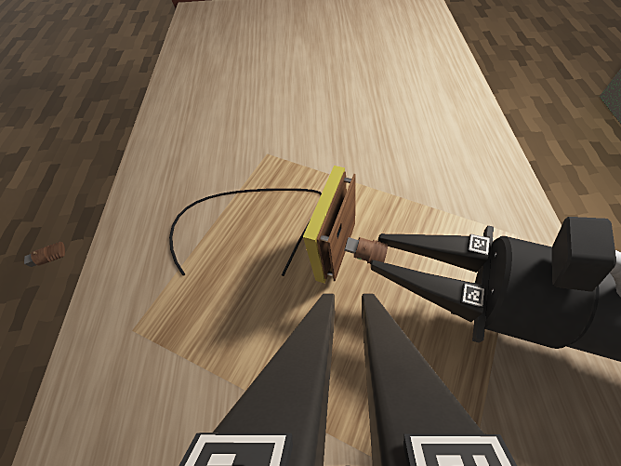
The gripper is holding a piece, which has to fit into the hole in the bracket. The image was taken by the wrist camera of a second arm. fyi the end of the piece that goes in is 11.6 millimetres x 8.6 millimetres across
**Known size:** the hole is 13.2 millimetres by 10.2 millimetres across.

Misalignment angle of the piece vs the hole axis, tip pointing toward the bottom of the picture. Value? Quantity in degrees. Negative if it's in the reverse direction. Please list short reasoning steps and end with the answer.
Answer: Tip at [346, 244]
30 mm back along its center line: [377, 253]
If it were straight, that would be at [377, 252]
The difference has a component of 1.4 px toward the bottom of the picture
At about 1.09 px/mm, that's 1.4 / 1.09 = 1.3 mm
Its back end leans asin(1.3 / 30) = 2° that way, so its tip points toward the top of the picture
Answer: -2
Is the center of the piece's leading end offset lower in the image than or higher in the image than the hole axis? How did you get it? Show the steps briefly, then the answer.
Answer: Tip at [346, 244], hole at [339, 230]
Gap along the axis ≈ 11.2 mm
Pushed straight in, it lands at [334, 241]
Its miss has a component of 10.9 px toward the bottom of the picture
Scale that way ≈ 1.06 px/mm
Offset = 10.9 / 1.06 = 10.3 mm
Answer: lower
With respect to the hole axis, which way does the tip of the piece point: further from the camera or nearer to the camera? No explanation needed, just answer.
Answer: nearer
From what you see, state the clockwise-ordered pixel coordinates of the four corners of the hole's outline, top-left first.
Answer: [341, 222], [341, 228], [337, 239], [337, 233]
